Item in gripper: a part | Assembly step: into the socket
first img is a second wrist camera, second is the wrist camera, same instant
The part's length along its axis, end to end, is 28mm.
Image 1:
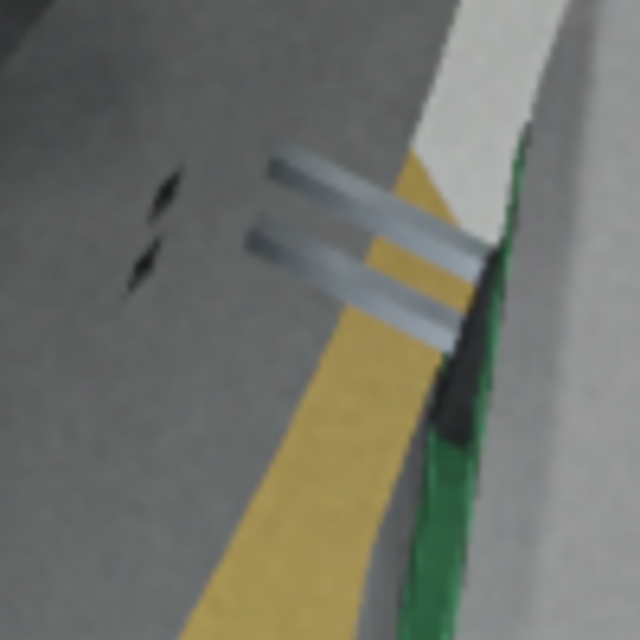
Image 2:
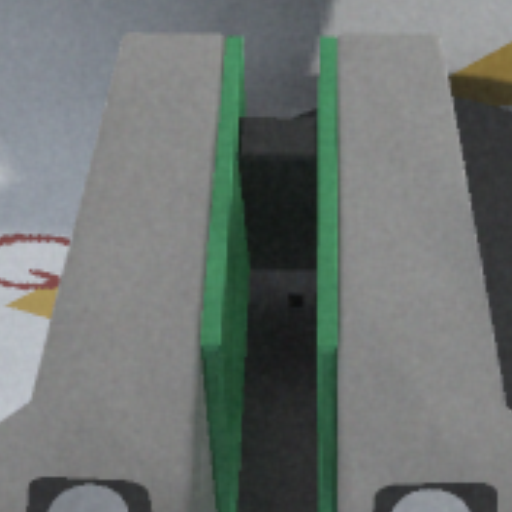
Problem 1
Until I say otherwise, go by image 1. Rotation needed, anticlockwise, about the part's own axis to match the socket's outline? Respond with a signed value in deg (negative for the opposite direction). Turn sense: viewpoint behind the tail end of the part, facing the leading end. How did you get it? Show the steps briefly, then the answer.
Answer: Across its leading end, its midline runs from [248, 240] to [278, 147]
Matched to the socket, that would run from [248, 240] to [278, 147]
So it's rolled about 0°
Answer: 0
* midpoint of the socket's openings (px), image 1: [154, 231]
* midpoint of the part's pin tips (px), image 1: [263, 194]
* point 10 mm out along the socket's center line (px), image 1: [486, 411]
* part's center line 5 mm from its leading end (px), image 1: [432, 280]
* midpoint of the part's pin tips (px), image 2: [287, 281]
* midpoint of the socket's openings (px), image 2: [309, 300]
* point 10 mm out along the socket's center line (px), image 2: [307, 260]
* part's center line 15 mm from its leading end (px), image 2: [282, 210]
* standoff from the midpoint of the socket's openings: 2.2 mm
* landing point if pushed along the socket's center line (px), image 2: [288, 290]
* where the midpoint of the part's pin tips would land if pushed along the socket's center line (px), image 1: [190, 155]
